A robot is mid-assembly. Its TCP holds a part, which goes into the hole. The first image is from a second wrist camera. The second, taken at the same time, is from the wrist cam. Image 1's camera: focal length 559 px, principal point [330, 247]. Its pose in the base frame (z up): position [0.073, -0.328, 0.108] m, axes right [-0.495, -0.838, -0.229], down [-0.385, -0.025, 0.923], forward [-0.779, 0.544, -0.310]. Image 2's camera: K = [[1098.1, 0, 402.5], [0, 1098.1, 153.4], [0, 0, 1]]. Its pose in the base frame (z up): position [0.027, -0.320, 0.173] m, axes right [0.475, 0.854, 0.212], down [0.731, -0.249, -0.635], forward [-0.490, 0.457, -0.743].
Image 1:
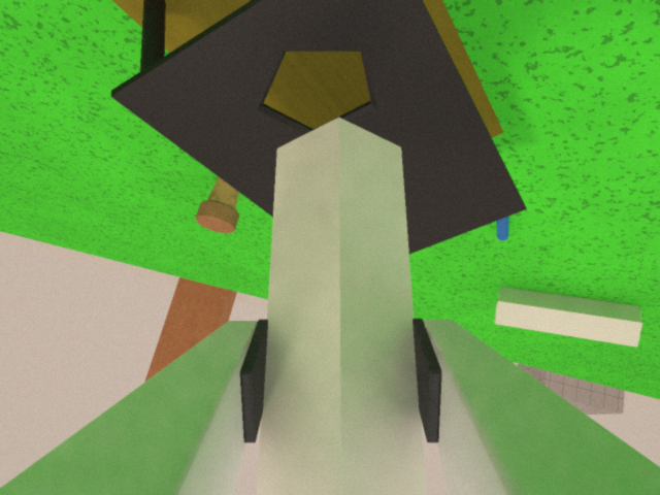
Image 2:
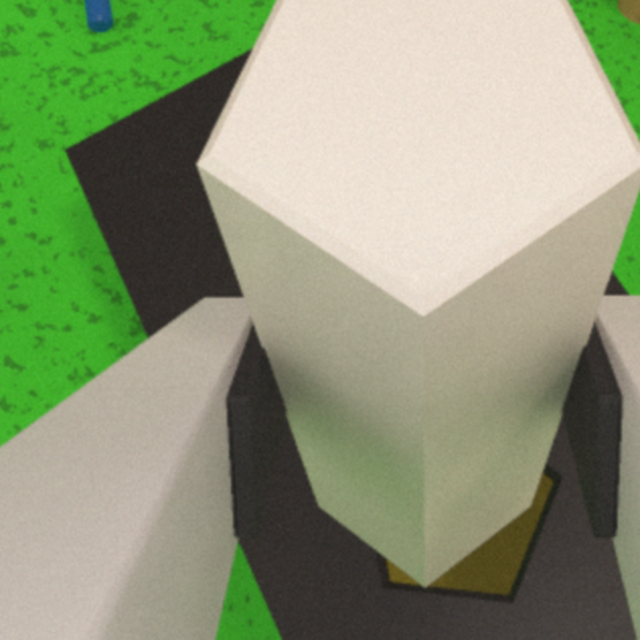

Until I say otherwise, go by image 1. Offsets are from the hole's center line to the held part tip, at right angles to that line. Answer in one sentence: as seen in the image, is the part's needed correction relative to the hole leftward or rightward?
Its needed correction is leftward.
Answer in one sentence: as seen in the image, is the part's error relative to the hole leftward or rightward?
Its error is rightward.
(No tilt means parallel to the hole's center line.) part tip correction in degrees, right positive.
-8
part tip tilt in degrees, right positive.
8
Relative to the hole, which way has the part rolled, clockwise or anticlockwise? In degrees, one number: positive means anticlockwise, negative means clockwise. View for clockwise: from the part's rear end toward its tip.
-29
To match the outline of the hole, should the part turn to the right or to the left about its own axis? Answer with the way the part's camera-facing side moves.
Left
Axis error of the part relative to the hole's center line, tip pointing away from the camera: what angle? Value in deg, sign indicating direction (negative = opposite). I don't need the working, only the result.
-1
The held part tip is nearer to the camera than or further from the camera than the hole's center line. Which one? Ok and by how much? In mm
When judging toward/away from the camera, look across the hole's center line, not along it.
Nearer, 0.3 mm
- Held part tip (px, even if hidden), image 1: [339, 157]
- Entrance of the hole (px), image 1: [319, 93]
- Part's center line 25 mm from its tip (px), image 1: [339, 271]
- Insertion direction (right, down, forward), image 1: [-0.13, -0.85, 0.51]
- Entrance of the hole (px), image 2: [456, 501]
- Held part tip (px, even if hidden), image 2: [424, 472]
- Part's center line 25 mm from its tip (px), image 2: [423, 403]
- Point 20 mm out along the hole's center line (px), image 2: [435, 465]
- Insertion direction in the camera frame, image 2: [0.16, 0.48, 0.86]
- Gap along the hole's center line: 18.3 mm
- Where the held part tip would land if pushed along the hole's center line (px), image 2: [444, 505]
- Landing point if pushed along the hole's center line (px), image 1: [326, 91]
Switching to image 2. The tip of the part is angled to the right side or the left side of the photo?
It is angled to the left side.
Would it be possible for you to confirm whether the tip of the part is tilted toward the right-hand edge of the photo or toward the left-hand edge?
It is tilted toward the left-hand edge.
